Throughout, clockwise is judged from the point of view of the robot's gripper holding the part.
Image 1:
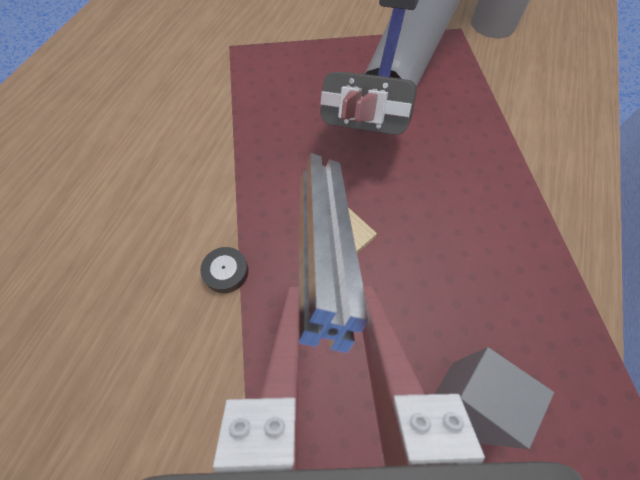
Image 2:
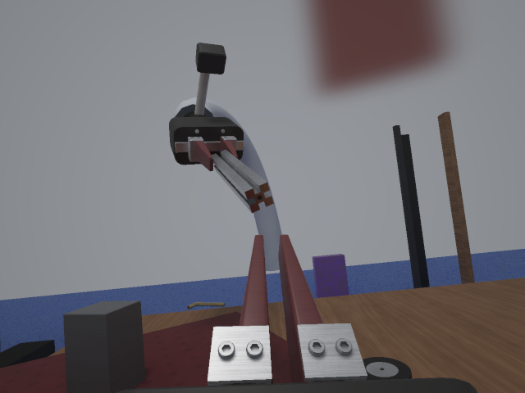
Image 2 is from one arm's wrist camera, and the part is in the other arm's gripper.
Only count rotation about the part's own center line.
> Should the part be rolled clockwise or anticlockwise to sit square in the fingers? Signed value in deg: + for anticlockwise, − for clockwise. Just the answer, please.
19

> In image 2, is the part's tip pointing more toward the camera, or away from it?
toward

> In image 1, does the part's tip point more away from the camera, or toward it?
away

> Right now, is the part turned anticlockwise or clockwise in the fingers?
clockwise
